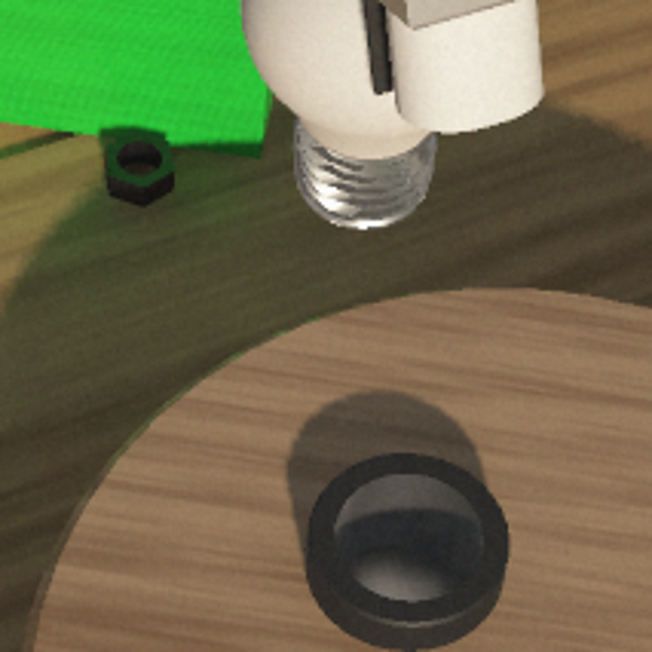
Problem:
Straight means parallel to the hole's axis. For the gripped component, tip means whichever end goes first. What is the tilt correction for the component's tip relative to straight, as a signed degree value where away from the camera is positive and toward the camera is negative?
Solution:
-8.2°
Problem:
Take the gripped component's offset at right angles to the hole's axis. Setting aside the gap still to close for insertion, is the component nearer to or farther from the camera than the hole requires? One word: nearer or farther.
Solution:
farther
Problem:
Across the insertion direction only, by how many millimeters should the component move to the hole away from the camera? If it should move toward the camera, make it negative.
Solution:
-25 mm
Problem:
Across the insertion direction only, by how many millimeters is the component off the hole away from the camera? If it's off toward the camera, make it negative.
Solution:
+25 mm
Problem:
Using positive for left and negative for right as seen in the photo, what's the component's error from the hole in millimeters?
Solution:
+12 mm
